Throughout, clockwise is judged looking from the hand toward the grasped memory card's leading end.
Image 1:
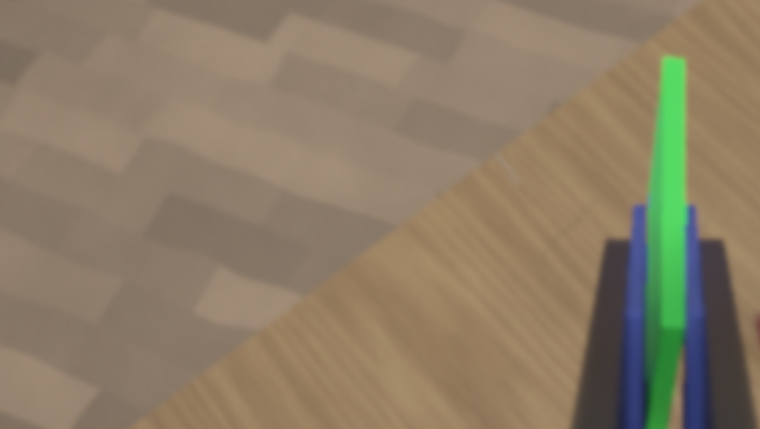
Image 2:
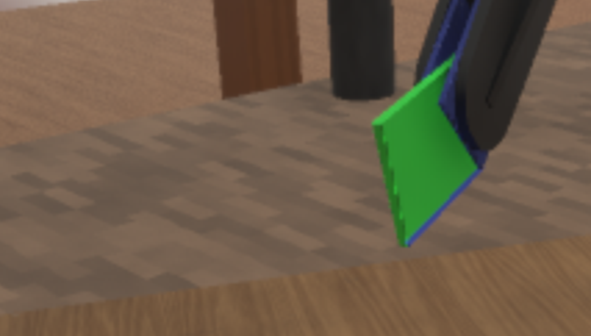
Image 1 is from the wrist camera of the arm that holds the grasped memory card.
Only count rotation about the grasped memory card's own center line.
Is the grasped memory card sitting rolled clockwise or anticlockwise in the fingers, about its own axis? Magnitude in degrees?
4° clockwise
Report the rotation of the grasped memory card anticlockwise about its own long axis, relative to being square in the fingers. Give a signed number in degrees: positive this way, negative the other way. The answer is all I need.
-4
